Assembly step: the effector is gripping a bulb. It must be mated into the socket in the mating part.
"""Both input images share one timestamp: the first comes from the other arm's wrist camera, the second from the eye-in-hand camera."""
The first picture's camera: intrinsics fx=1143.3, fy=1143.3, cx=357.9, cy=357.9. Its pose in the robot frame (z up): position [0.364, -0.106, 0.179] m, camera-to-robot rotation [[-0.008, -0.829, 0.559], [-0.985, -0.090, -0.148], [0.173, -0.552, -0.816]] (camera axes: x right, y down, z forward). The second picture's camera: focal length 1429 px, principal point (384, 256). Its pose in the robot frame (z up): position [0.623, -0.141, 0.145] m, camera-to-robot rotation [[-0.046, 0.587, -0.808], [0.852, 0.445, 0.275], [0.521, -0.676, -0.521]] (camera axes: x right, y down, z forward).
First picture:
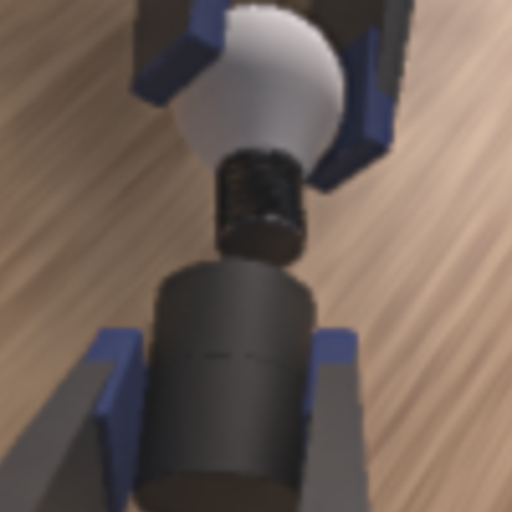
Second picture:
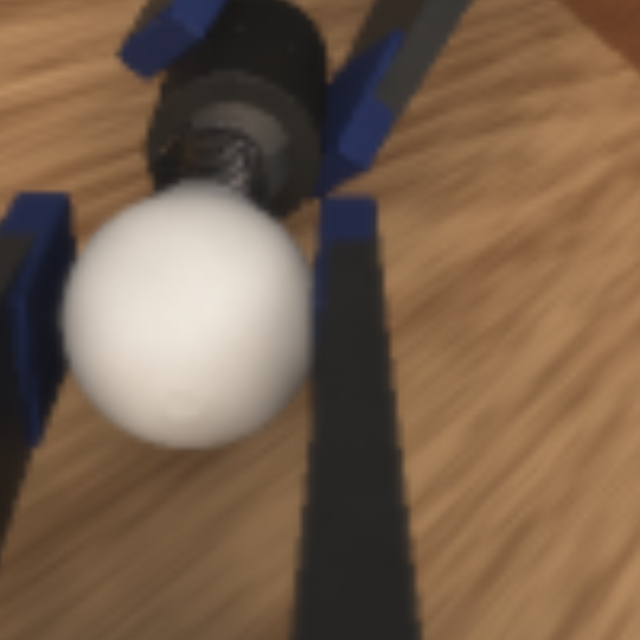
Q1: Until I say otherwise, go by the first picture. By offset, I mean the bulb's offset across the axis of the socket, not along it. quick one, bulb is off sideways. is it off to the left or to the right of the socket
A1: to the right
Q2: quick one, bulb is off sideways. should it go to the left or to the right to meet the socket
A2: to the left
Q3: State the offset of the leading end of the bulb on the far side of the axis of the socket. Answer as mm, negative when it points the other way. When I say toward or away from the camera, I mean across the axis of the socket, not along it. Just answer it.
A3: -1
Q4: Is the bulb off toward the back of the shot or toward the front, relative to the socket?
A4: Toward the front
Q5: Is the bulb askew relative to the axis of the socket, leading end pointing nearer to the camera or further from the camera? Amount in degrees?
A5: Nearer, 3 deg
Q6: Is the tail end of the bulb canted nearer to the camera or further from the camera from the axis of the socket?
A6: Further
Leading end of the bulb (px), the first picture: (260, 248)
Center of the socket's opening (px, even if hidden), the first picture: (236, 301)
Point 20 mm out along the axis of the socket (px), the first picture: (245, 189)
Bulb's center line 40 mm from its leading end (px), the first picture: (256, 55)
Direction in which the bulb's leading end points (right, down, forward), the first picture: [0.06, 0.85, -0.52]
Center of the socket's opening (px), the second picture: (233, 156)
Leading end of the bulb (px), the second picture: (212, 167)
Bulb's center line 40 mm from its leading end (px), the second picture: (185, 375)
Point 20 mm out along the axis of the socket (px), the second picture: (218, 232)
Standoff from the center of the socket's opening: 9 mm
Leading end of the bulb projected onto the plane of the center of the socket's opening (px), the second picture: (219, 137)
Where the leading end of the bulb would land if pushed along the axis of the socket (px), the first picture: (257, 298)
